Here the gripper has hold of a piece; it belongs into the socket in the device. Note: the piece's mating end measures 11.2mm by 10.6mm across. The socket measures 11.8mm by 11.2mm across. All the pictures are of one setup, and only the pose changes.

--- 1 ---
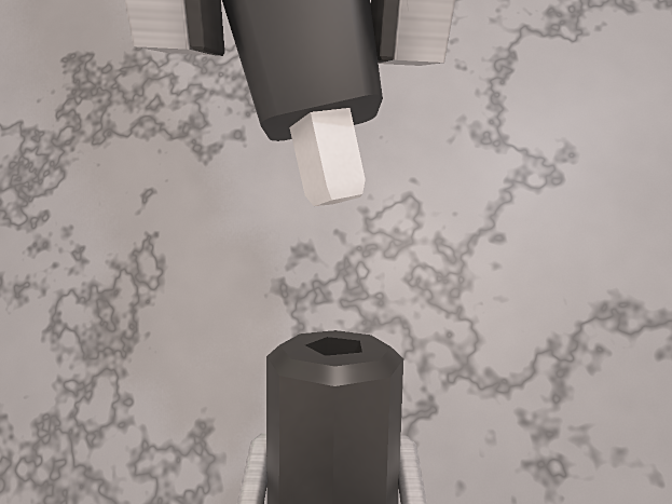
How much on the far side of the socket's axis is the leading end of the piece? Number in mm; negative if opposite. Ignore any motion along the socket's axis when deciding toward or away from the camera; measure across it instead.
-4.7
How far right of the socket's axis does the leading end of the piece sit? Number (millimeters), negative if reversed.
0.3
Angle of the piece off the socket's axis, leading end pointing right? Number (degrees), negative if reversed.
14
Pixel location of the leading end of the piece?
[340, 200]
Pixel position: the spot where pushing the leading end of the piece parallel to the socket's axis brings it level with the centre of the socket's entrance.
[337, 353]

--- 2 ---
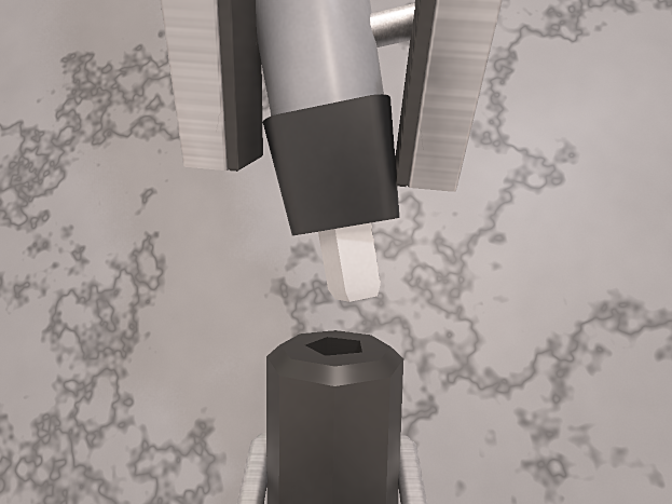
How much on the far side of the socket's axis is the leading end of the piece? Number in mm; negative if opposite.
3.0
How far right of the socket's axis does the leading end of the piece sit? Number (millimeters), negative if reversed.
4.3
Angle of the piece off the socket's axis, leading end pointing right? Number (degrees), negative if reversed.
11
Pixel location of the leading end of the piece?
[358, 295]
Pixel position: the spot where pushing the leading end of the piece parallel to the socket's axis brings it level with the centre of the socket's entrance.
[357, 341]

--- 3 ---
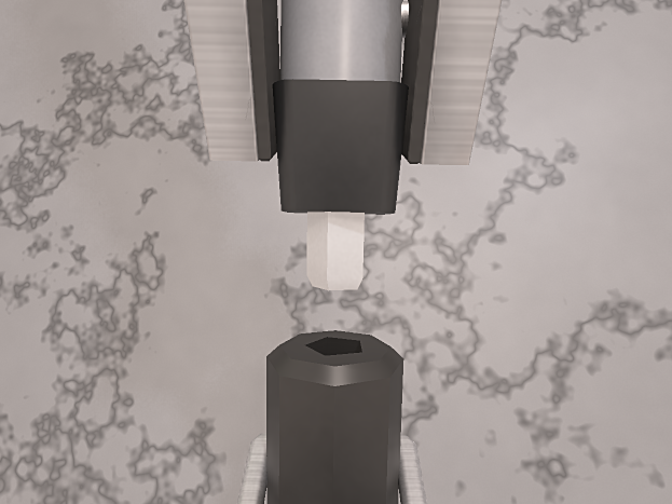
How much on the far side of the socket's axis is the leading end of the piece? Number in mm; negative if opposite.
0.0
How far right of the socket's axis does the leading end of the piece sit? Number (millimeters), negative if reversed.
0.0
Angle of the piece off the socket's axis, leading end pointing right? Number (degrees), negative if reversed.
0
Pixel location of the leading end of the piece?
[336, 286]
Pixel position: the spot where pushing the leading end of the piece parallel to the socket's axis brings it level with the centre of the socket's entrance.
[335, 345]

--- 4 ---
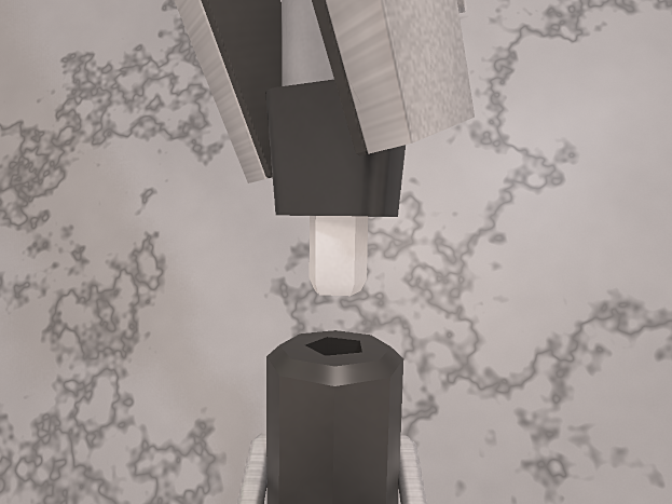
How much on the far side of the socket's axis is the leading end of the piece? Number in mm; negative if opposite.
-1.7
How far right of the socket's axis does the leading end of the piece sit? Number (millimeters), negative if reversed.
0.0
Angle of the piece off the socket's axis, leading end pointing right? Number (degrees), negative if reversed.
0
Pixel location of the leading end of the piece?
[336, 291]
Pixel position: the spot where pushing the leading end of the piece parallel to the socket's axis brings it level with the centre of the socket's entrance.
[335, 348]

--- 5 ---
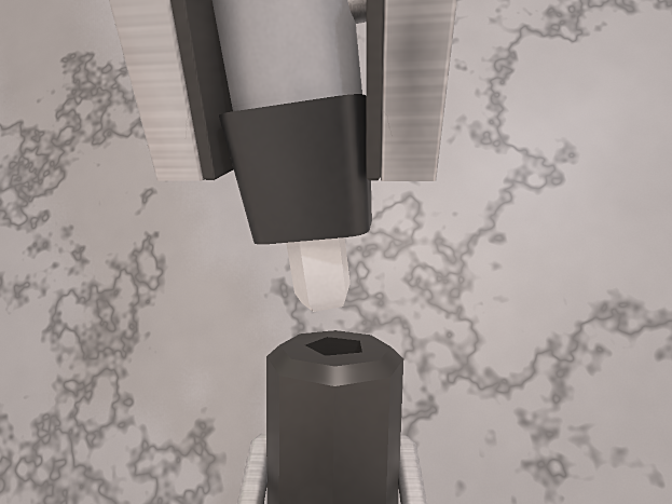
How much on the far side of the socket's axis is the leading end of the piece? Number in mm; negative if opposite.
0.0
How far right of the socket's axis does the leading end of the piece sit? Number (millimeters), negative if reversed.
-2.2
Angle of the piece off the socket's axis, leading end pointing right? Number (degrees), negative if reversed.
8
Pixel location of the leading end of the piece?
[325, 301]
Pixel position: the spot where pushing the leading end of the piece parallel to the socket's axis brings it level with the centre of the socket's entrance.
[324, 345]

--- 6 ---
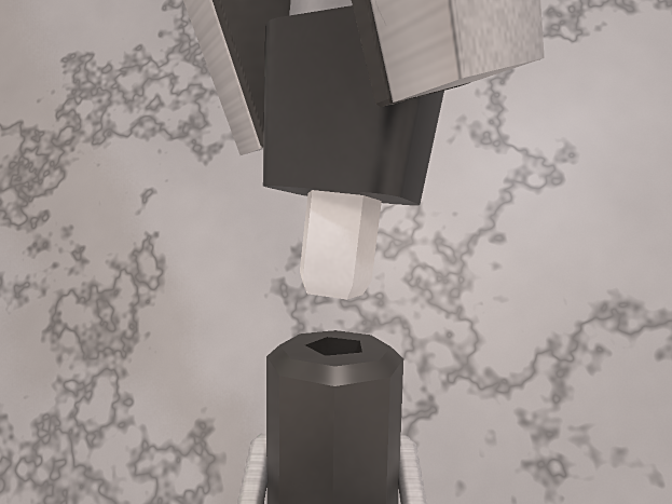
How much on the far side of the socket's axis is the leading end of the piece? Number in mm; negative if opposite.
-17.3
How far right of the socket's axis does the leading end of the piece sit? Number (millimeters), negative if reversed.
-0.9
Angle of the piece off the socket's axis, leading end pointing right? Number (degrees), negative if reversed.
-6
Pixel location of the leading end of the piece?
[331, 292]
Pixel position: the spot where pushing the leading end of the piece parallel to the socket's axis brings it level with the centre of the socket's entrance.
[330, 381]

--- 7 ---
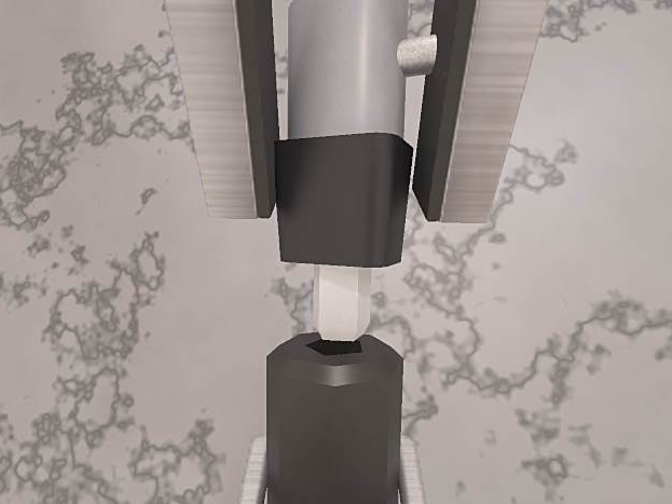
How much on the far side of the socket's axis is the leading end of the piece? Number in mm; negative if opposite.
-1.5
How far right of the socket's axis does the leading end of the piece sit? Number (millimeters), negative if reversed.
0.8
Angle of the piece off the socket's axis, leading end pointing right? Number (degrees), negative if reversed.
0
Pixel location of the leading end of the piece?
[340, 334]
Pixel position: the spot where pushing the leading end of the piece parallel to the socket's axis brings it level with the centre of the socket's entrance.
[339, 348]

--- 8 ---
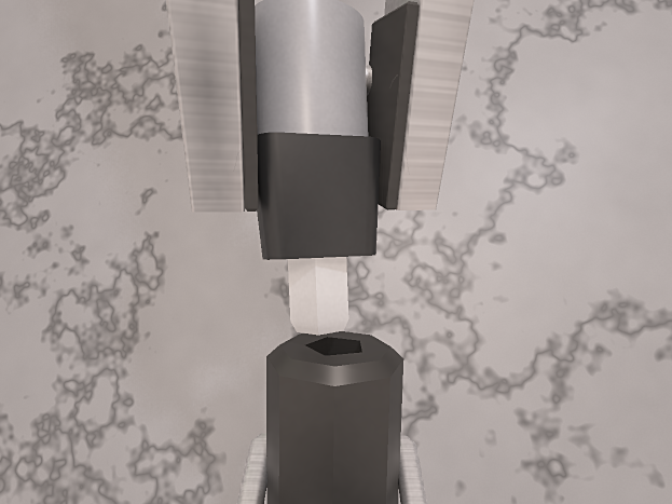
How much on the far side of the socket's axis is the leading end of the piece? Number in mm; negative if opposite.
-0.1
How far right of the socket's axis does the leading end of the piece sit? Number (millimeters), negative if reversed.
-3.0
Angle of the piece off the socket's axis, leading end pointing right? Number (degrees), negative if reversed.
3
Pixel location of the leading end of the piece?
[320, 329]
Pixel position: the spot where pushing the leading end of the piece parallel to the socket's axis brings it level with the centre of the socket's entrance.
[320, 345]
